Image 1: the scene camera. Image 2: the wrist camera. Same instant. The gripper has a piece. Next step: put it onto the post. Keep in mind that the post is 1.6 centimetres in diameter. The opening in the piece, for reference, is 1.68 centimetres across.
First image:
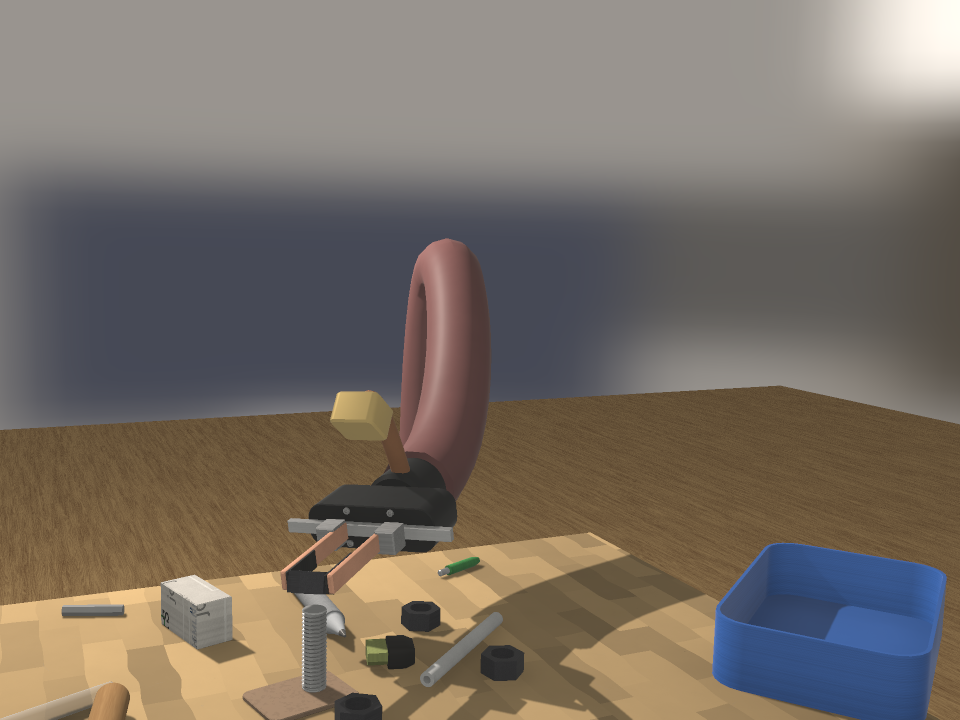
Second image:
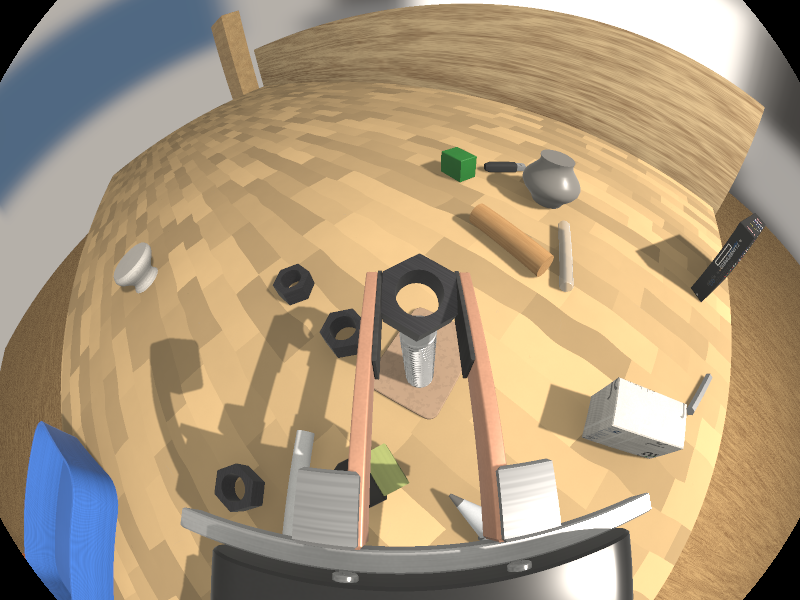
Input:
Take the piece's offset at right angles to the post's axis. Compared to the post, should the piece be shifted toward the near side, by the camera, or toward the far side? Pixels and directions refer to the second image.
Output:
Toward the near side, 5 mm.
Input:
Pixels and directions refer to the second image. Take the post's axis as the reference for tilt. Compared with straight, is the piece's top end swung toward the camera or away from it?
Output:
The top end is swung toward the camera.
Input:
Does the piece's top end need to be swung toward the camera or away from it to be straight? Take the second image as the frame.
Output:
The top end needs to be swung away from the camera.
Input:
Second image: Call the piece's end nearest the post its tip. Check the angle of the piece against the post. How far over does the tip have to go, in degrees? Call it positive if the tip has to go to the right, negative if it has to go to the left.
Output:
+5°
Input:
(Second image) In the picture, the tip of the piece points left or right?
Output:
left
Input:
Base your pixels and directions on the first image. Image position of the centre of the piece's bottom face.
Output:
(310, 593)
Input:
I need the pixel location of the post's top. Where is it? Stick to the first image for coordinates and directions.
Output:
(314, 608)
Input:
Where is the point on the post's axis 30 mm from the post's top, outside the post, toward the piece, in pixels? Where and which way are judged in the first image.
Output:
(314, 563)
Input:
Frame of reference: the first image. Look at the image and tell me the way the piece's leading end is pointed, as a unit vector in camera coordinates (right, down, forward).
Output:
[-0.05, 0.97, -0.22]
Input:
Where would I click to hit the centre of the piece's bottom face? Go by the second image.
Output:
(416, 303)
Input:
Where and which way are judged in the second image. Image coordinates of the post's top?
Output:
(418, 330)
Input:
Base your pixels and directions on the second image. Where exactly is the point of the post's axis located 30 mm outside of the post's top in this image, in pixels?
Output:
(415, 284)
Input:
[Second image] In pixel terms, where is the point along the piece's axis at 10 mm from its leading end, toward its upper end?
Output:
(418, 295)
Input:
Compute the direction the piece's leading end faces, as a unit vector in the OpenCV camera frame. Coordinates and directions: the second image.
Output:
[-0.02, 0.29, 0.96]
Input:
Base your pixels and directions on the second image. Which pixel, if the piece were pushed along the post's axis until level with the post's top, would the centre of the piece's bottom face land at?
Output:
(417, 319)
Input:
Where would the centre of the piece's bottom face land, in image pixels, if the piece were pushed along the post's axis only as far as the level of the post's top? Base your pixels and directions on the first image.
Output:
(310, 611)
